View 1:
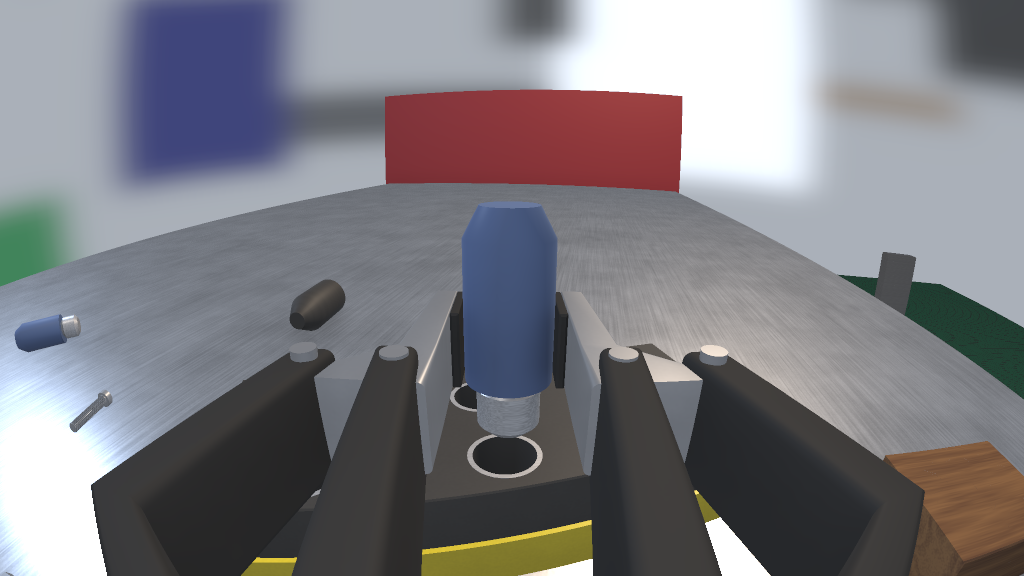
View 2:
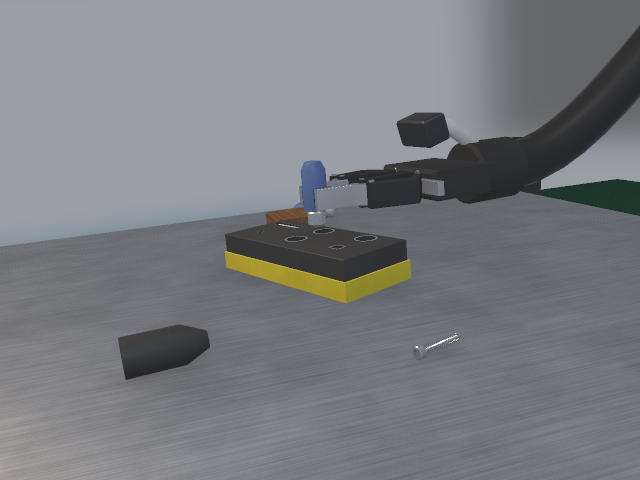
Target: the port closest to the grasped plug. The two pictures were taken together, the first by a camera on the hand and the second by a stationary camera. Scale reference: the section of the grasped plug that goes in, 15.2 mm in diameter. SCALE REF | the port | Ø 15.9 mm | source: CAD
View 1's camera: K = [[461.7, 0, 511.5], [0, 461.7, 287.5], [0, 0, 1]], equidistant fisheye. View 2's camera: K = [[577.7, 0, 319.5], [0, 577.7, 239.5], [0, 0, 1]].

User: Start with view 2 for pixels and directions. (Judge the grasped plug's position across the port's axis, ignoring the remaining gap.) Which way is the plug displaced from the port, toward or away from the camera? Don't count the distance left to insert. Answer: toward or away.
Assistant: toward
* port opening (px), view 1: (504,454)
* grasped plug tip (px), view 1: (508,425)
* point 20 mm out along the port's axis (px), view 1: (505,384)
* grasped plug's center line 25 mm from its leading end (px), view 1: (508,333)
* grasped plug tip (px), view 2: (317,225)
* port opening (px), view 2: (323,231)
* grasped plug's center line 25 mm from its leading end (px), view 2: (315,196)
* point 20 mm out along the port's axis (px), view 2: (321,207)
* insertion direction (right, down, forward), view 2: [0.08, 0.97, 0.23]
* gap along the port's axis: 0.0053 m
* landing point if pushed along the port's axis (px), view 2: (318,232)
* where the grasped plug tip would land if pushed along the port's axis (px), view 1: (508,443)
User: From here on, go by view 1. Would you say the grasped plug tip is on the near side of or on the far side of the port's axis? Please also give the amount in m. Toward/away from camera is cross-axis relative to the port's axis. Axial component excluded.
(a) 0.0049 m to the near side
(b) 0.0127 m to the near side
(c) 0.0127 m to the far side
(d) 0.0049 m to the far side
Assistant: d
